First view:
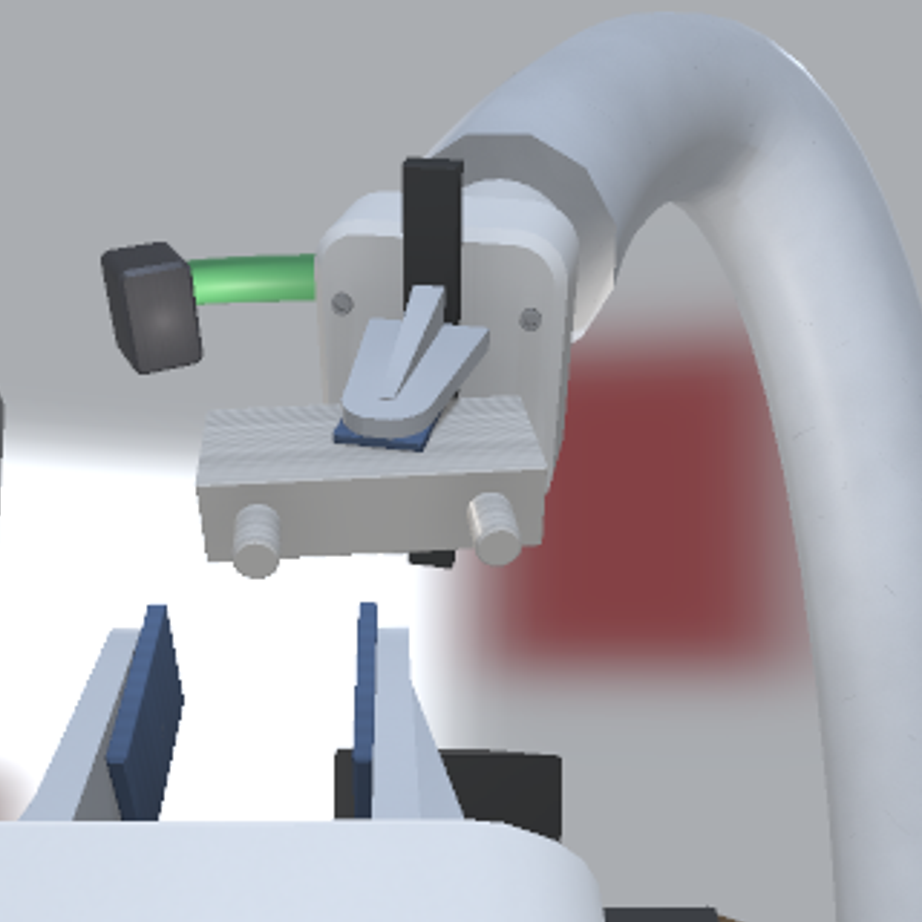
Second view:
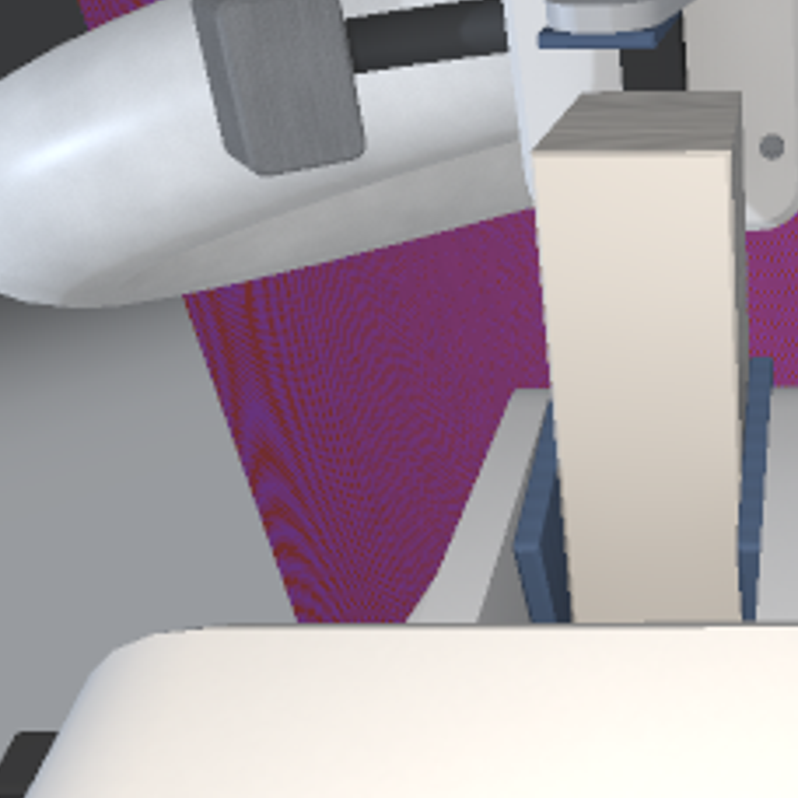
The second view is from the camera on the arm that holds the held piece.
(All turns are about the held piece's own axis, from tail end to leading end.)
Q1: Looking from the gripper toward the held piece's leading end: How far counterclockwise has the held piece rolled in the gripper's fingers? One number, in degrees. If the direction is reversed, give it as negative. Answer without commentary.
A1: 0
